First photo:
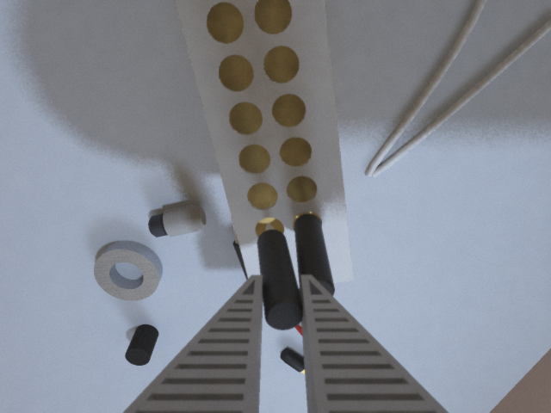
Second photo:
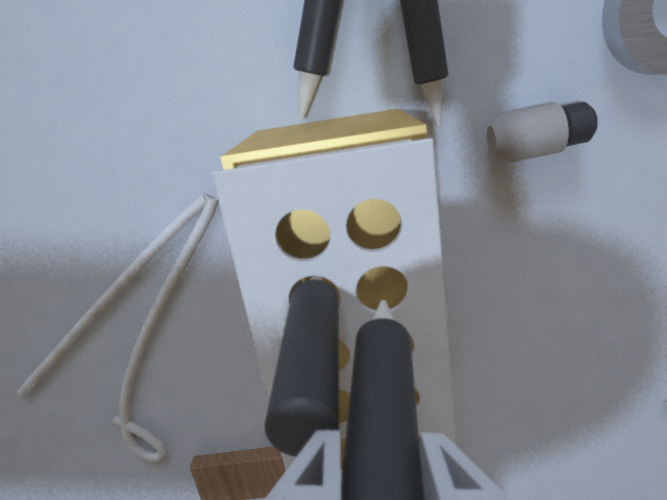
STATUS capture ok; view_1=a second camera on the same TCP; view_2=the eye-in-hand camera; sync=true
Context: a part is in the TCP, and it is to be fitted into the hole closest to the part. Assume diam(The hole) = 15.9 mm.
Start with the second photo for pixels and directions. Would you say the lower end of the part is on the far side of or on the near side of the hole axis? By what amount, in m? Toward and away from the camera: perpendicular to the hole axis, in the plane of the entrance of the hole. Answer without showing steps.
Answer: 0.004 m to the far side
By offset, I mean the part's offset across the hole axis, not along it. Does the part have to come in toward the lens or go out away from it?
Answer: in
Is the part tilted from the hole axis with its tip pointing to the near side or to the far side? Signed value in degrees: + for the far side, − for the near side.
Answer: -2
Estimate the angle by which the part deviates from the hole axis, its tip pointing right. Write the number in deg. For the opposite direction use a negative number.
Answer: 6
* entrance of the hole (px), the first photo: (269, 230)
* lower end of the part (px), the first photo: (268, 224)
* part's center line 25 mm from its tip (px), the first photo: (272, 247)
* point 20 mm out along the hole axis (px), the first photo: (269, 251)
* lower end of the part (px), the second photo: (383, 302)
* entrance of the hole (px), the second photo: (382, 290)
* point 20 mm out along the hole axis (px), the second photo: (389, 324)
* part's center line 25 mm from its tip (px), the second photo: (382, 353)
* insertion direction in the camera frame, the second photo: [0.01, -0.35, 0.93]
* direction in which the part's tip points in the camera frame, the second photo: [0.10, -0.41, 0.91]
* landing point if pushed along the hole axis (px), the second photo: (383, 302)
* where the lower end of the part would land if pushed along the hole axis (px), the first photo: (268, 224)
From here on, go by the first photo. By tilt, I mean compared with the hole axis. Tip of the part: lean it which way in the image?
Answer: Right
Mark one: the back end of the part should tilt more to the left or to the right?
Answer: left
